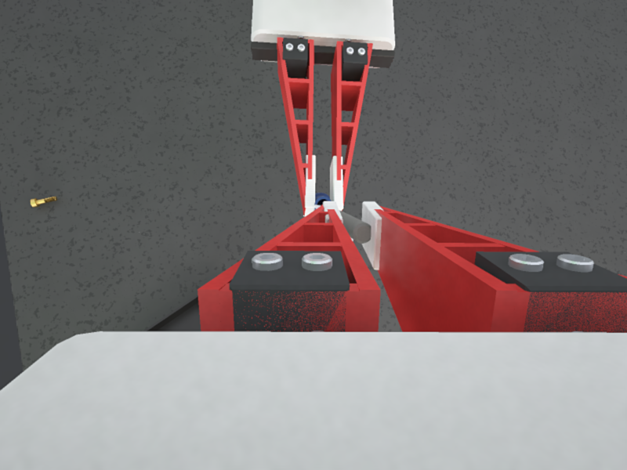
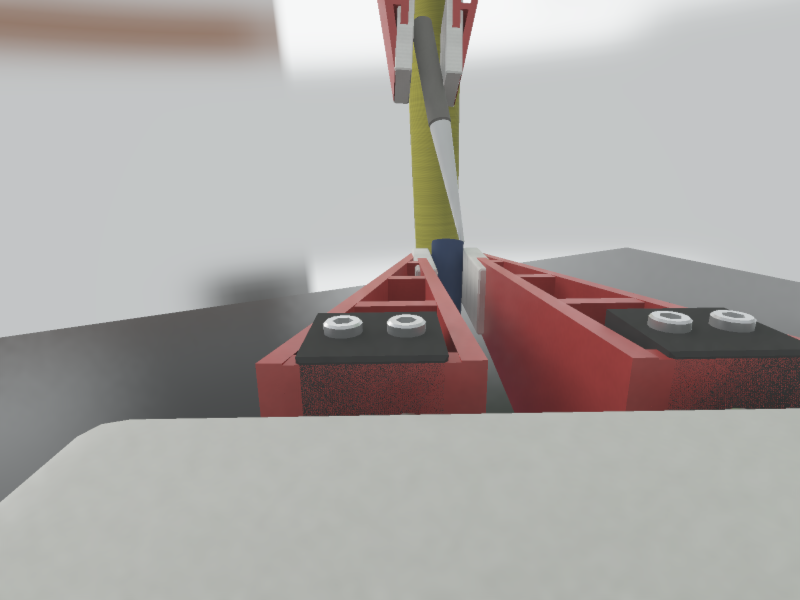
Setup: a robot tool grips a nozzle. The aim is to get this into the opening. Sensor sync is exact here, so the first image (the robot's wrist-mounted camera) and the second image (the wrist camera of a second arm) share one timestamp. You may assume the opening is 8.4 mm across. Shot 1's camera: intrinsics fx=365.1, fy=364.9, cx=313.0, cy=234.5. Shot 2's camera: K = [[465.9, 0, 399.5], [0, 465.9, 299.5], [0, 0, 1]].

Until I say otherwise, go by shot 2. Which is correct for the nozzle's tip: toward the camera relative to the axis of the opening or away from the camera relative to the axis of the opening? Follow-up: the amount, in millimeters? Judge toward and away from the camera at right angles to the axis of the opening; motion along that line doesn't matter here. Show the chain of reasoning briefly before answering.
Tip at (462, 242), opening at (447, 242)
Gap along the axis ≈ 0.3 mm
Pushed straight in, it lands at (462, 243)
Its miss has a component of 0.6 px away from the camera
Scale that way ≈ 0.58 px/mm
Offset = 0.6 / 0.58 = 1.0 mm
Final answer: away, 1.0 mm

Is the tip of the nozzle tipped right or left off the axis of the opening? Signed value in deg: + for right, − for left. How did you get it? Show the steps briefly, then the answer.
Tip at (462, 242)
50 mm back along its center line: (438, 115)
If it were straight, that would be at (467, 108)
The difference has a component of 28.9 px left
At about 2.7 px/mm, that's 28.9 / 2.7 = 10.7 mm
Its tail end leans asin(10.7 / 50) = 12° that way, so its tip points right
Final answer: +12

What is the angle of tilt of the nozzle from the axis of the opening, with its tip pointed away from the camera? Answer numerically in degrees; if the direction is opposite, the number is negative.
-3
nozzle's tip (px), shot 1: (315, 205)
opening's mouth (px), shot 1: (323, 205)
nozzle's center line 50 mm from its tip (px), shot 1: (336, 218)
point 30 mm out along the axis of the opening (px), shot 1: (325, 207)
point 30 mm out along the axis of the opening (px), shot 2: (451, 160)
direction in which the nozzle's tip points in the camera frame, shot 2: [0.16, 0.97, -0.16]
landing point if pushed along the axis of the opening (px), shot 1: (315, 205)

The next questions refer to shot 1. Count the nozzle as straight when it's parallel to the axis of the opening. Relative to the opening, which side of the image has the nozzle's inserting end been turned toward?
Left

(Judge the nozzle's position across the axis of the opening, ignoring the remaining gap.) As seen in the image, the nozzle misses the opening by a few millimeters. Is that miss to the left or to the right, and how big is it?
To the left, 5.3 mm
